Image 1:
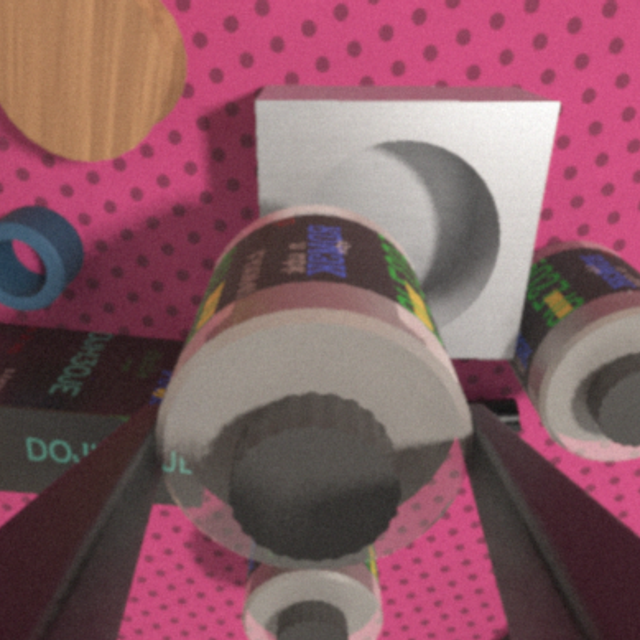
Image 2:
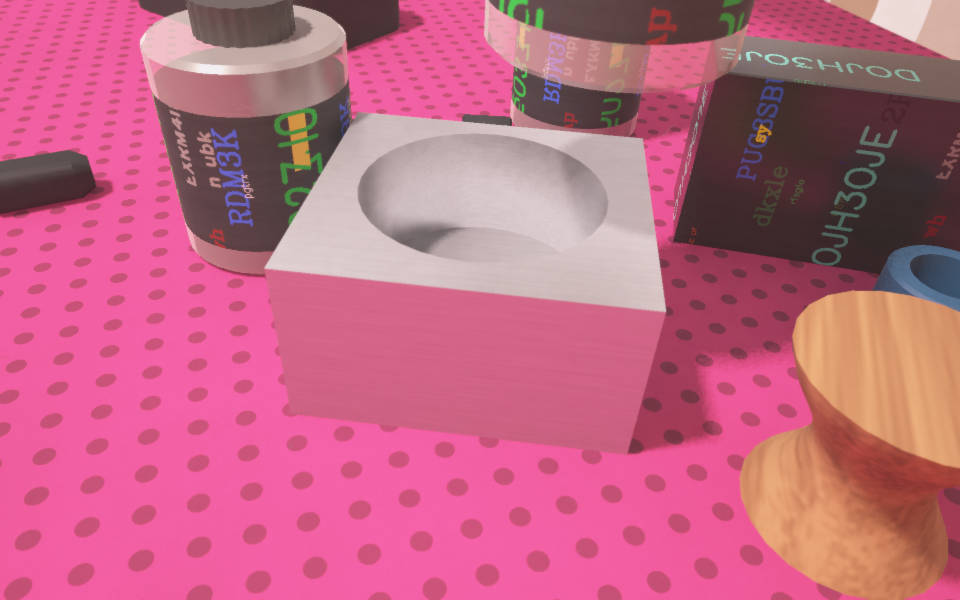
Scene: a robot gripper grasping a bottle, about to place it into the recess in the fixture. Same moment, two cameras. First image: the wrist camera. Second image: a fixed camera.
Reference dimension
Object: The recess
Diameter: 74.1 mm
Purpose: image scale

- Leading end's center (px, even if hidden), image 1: (314, 310)
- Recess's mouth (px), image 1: (397, 248)
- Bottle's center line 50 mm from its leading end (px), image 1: (314, 391)
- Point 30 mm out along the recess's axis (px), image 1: (408, 277)
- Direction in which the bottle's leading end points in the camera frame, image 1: [0.00, -0.51, 0.86]
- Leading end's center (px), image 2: (608, 45)
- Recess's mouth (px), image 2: (483, 189)
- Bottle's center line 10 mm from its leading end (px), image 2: (614, 6)
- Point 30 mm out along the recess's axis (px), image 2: (488, 92)
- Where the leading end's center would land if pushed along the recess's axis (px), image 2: (585, 189)
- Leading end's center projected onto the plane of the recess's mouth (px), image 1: (314, 264)
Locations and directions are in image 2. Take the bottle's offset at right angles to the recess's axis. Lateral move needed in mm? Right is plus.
-30.4 mm
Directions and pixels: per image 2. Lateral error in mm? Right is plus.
30.4 mm
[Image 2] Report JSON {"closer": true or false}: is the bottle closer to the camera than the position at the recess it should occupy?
{"closer": false}
